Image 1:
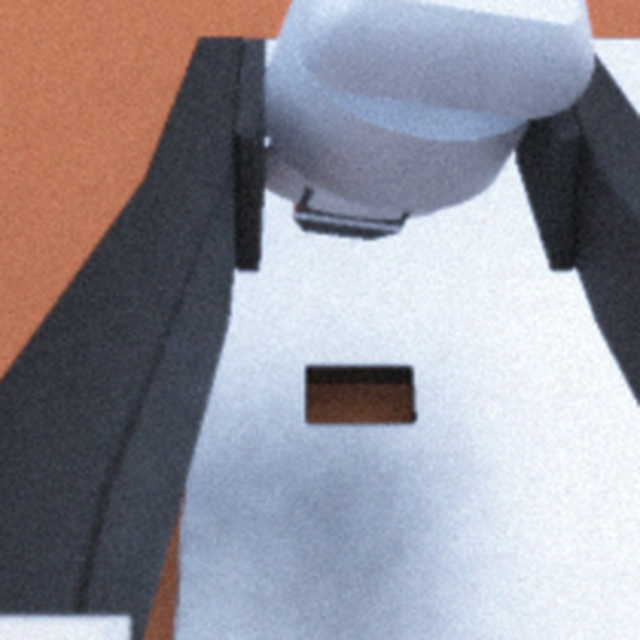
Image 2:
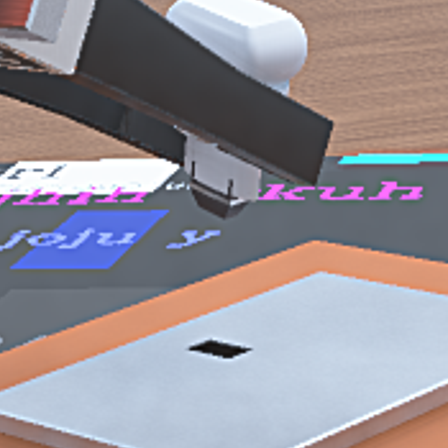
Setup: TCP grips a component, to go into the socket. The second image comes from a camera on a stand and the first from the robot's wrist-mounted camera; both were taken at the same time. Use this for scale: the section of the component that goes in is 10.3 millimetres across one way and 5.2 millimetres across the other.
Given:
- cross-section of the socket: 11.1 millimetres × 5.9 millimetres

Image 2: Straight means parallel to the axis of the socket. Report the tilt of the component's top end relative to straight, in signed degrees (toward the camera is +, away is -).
+10°
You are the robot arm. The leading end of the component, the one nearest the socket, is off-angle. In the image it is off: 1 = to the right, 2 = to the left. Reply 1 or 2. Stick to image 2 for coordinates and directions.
2
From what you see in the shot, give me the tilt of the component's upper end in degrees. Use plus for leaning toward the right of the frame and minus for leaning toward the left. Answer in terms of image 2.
10°
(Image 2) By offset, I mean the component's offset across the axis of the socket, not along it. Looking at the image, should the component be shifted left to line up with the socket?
Yes
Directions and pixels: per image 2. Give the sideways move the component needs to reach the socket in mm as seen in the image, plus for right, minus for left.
-2.0 mm
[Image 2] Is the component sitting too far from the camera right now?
Yes
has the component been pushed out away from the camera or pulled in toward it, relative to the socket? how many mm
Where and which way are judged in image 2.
pushed out away from the camera, 5.6 mm
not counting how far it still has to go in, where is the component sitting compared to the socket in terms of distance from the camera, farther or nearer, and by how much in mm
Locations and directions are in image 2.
farther, 5.6 mm
